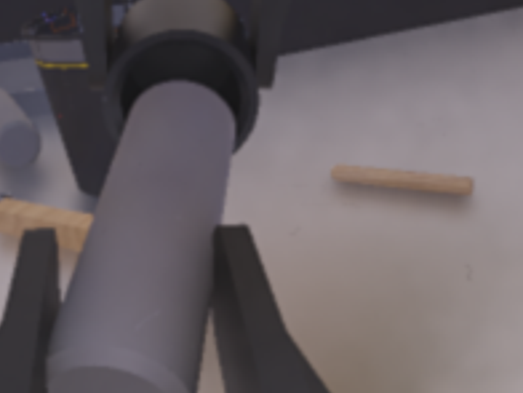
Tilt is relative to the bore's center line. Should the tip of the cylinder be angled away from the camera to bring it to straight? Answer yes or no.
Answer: yes

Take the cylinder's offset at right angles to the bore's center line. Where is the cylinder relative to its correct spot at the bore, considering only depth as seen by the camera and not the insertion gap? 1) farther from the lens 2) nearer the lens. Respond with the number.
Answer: 1

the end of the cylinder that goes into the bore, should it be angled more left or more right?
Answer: left

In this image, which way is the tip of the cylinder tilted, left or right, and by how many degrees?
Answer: Right, 7 degrees

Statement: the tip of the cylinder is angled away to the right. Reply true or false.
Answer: true
